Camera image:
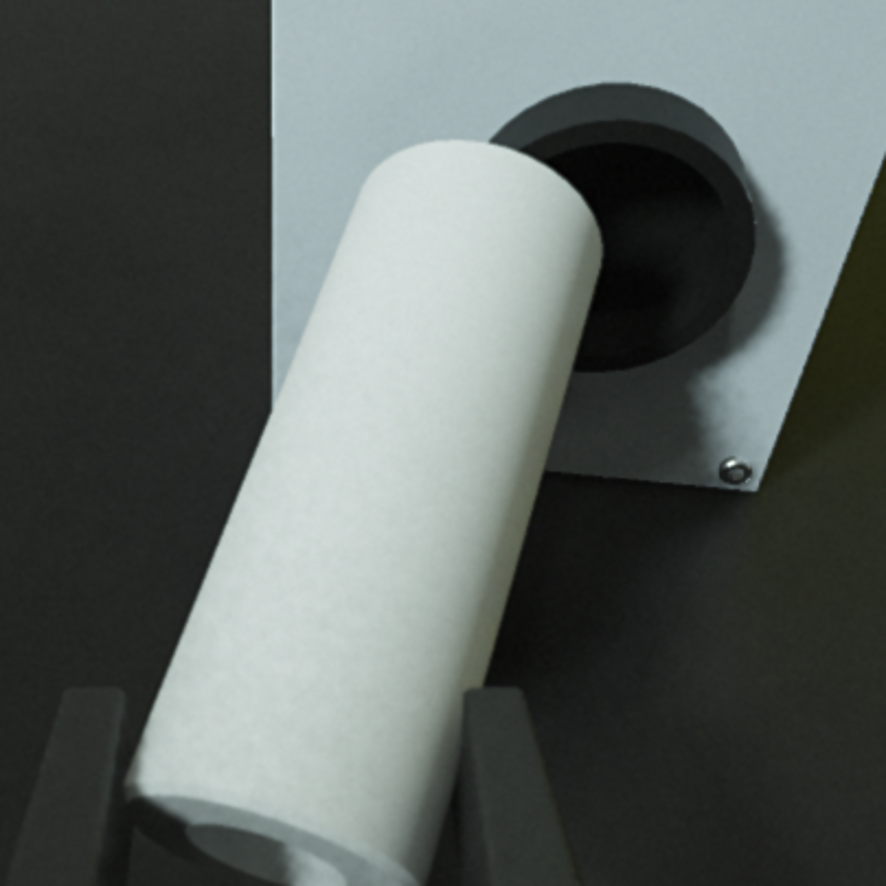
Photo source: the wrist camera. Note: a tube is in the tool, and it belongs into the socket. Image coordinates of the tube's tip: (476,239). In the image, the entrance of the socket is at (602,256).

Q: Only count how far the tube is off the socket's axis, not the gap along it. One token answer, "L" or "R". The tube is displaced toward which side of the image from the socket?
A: L
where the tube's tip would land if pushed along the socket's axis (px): (477,217)
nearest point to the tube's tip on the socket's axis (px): (603,279)
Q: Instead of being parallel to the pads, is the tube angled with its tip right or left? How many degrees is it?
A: 18.0° right
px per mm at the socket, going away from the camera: 5.8
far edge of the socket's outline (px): (597,355)
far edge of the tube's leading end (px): (486,323)
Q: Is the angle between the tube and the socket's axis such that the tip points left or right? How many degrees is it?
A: 12.5° right
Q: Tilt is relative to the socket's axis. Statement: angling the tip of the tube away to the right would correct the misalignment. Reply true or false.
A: false
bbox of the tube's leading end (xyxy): [357, 141, 601, 324]
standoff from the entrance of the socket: 5.7 mm
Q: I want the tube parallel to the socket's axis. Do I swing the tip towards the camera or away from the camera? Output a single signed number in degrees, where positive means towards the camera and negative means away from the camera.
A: -13.3
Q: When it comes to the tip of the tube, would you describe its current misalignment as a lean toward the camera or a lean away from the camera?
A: Toward
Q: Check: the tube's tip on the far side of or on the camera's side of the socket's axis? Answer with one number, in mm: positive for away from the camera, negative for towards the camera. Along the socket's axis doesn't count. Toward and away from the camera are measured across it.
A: -7.4
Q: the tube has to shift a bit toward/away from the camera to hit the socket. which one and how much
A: away, 7.4 mm
